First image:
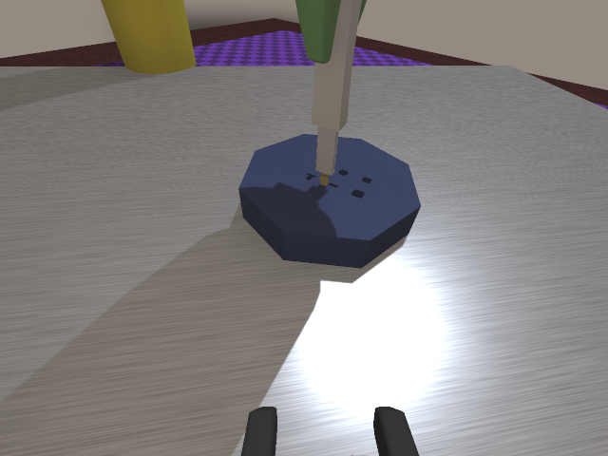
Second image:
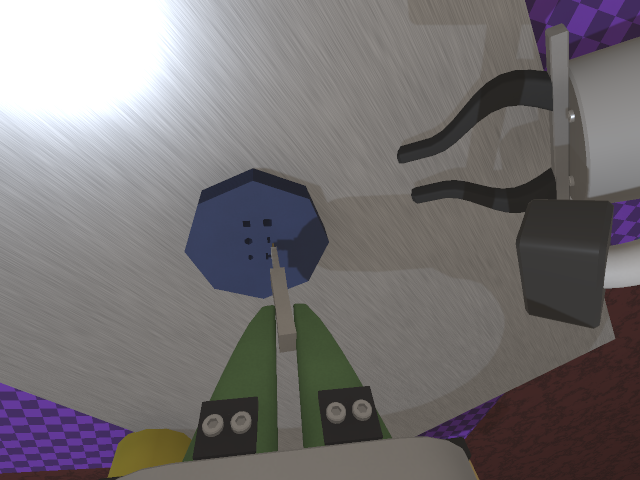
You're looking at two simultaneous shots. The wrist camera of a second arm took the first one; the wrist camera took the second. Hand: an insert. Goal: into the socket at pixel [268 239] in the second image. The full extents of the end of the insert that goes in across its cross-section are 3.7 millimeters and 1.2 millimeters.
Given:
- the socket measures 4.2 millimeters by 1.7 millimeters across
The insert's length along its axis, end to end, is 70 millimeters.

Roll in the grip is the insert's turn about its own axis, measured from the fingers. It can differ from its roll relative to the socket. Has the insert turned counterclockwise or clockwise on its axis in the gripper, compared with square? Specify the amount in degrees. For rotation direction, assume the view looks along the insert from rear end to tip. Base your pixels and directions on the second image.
Can't tell exactly from this view: somewhere between 7 degrees clockwise and 29 degrees counterclockwise. I'd look again from closer, or from another side.
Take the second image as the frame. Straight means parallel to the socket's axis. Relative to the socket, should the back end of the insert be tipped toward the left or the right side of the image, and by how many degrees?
Toward the left side, 3 degrees
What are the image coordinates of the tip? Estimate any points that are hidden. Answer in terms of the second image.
(272, 244)
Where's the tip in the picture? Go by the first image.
(323, 184)
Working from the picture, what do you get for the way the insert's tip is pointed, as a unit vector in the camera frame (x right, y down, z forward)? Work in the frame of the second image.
[-0.20, -0.56, 0.80]
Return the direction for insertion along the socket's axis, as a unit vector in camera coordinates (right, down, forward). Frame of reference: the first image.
[-0.04, 0.70, 0.71]
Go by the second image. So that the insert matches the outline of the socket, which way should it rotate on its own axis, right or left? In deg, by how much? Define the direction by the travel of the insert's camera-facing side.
Can't tell exactly from this view: somewhere between 28 degrees left and 8 degrees right. A closer look or another angle would help.
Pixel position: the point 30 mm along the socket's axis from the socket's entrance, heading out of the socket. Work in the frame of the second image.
(270, 273)
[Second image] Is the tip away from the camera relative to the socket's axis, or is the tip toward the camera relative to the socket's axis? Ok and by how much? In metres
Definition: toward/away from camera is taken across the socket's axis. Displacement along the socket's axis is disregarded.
away, 0.004 m
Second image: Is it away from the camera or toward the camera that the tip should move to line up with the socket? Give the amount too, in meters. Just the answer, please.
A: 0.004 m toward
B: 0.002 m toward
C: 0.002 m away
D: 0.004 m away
A
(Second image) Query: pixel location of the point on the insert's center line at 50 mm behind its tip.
(282, 307)
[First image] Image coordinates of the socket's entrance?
(333, 185)
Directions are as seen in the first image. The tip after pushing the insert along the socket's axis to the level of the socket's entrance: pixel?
(323, 185)
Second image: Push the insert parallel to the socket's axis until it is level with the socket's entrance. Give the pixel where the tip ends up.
(272, 244)
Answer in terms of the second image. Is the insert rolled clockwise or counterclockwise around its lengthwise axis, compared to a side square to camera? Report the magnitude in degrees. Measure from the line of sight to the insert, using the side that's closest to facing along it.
Unclear from this view: probably between 14 degrees clockwise and 30 degrees counterclockwise. A closer look or another angle would help.
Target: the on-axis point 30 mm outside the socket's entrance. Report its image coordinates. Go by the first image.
(342, 117)
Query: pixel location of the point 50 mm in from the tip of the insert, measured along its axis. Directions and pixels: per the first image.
(334, 53)
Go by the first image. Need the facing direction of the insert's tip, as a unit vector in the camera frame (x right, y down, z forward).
[-0.01, 0.67, 0.74]
